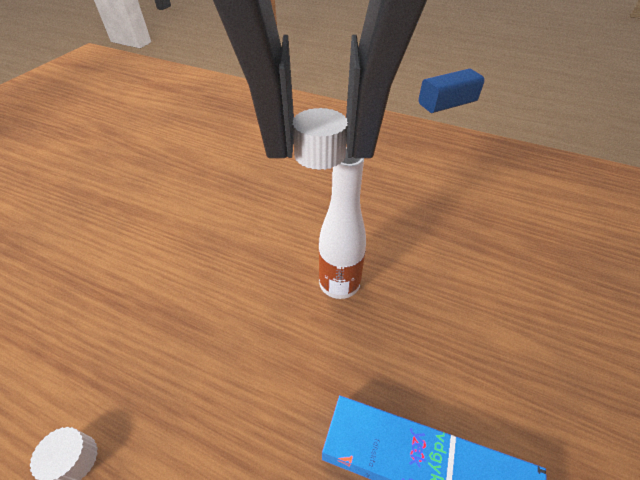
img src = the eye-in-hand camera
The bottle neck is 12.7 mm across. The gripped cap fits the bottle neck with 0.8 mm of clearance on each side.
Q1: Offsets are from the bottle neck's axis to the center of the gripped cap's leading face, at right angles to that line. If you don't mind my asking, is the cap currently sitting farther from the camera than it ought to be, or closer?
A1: closer
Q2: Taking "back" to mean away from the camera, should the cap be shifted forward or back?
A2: back
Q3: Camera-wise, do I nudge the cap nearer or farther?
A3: farther
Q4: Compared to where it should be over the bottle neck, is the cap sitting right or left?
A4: left
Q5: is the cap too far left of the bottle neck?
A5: yes
